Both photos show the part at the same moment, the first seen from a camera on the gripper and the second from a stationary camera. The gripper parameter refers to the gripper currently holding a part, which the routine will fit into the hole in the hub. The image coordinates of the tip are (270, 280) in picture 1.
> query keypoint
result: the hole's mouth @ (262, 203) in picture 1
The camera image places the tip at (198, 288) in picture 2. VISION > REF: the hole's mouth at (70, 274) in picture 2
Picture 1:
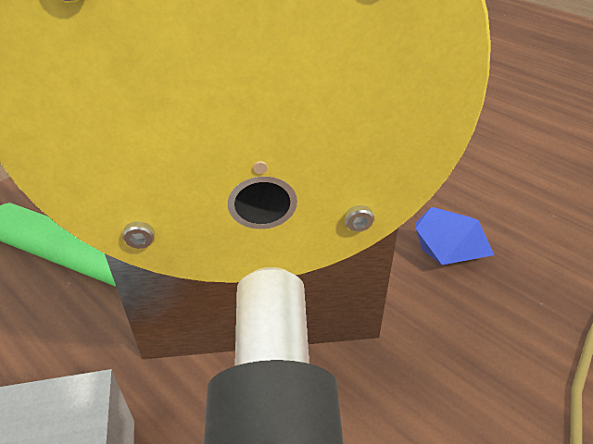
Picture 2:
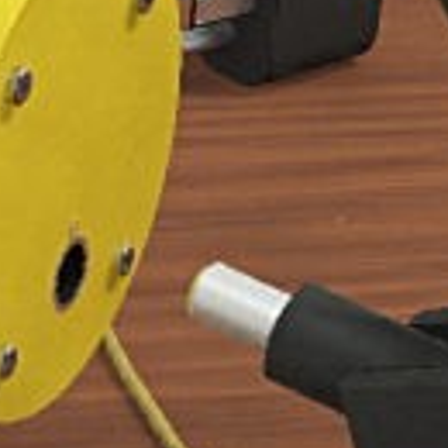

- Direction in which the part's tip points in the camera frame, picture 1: [-0.05, -0.76, 0.64]
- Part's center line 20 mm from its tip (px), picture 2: (329, 349)
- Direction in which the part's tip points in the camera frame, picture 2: [-0.87, -0.44, 0.24]
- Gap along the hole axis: 19 mm
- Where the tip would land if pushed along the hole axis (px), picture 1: (261, 185)
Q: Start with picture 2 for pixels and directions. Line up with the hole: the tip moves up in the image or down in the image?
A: Down
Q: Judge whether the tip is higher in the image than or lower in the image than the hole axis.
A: Higher
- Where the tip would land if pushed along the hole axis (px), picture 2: (72, 250)
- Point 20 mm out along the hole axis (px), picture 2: (204, 315)
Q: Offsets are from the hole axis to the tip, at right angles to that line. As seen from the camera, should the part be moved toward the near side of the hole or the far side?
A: far
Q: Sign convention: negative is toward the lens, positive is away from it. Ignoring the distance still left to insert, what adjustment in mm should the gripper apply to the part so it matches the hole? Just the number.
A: 2
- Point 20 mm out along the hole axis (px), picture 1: (271, 306)
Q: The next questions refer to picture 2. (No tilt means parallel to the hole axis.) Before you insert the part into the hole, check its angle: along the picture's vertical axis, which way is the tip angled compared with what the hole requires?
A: Up
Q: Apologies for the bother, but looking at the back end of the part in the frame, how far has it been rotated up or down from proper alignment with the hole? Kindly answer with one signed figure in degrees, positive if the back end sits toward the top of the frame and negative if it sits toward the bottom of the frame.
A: -8°
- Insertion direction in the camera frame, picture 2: [-0.91, -0.32, 0.27]
